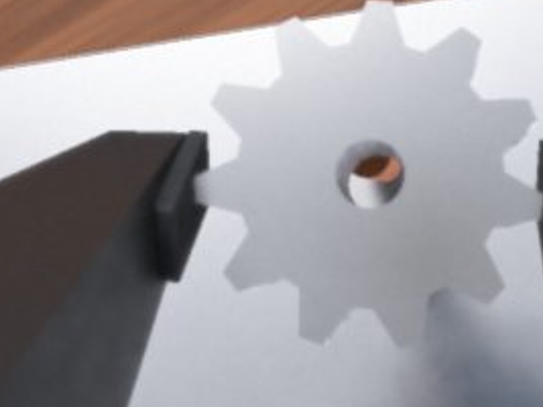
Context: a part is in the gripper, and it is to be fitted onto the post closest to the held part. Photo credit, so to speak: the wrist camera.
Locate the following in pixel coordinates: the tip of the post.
(366, 154)

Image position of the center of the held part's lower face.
(378, 184)

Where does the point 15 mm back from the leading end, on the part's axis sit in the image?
(372, 176)

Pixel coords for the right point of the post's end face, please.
(390, 154)

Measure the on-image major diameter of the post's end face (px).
48 px

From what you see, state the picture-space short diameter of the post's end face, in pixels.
48 px

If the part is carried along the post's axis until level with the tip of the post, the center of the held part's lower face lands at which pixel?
(381, 185)

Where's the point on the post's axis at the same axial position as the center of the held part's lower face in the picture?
(362, 151)

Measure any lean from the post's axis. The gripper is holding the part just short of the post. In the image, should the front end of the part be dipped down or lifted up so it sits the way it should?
up

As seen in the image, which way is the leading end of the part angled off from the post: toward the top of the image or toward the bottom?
bottom

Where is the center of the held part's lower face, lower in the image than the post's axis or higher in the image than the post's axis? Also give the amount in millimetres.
lower, 4 mm
